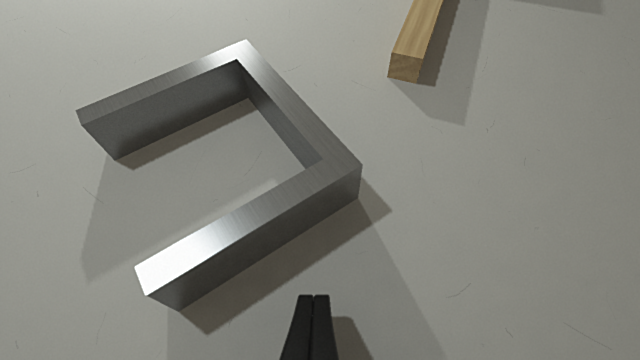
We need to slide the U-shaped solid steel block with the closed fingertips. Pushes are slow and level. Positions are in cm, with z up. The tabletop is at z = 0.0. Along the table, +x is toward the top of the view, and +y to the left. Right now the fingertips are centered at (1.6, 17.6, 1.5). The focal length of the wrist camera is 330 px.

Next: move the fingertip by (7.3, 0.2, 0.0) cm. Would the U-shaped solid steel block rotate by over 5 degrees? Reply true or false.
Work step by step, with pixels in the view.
The push goes from (314, 304) to (311, 170).
In the view, it goes mostly up.
The center of mass is at (240, 142).
The push's line passes right of the center of mass.
Pushing up, right of the center of mass, turns it counterclockwise.
Answer: true

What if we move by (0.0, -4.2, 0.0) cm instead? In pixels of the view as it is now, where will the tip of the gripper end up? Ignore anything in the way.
(407, 304)

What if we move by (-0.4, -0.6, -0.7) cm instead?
(328, 316)
